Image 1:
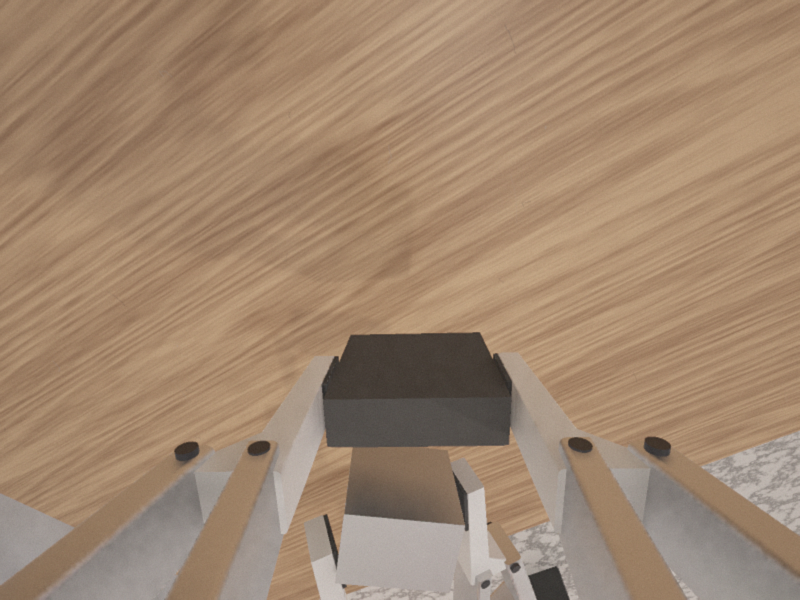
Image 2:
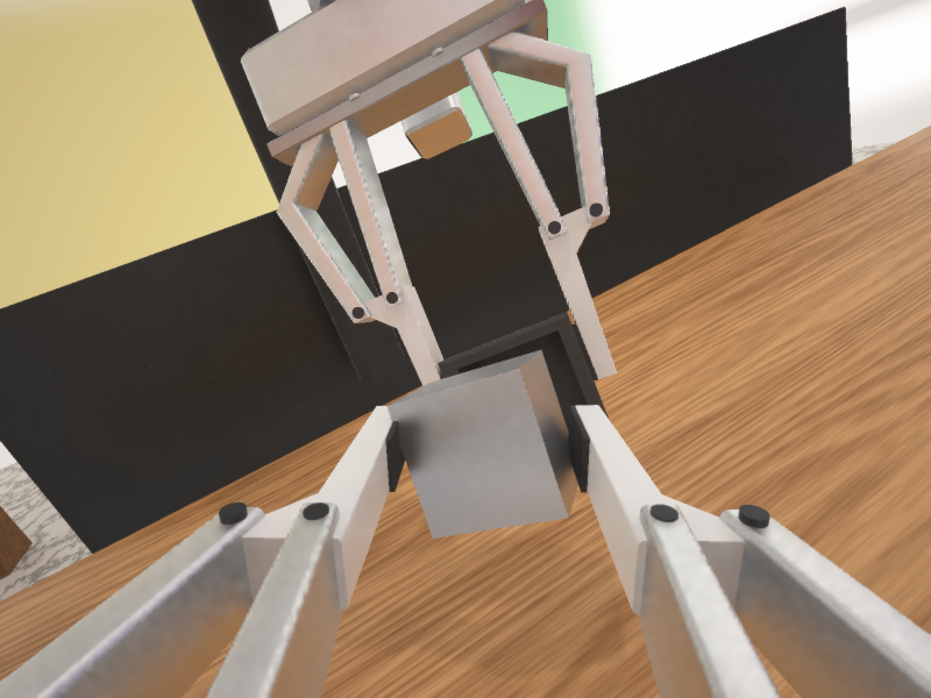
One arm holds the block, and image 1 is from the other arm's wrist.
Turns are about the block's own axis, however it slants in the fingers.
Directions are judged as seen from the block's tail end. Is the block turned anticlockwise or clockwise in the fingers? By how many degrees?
anticlockwise, 19 deg
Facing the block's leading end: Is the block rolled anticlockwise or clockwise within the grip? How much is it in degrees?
clockwise, 19 deg
